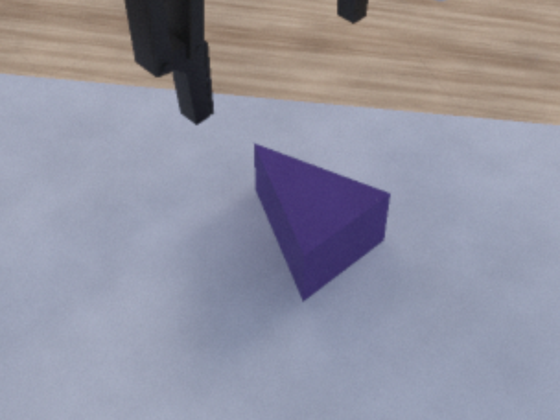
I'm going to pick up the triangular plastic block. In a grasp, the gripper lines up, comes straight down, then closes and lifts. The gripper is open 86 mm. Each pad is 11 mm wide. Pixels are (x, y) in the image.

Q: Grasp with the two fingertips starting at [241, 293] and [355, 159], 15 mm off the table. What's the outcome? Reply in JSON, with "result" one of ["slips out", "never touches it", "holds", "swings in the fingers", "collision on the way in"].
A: {"result": "holds"}
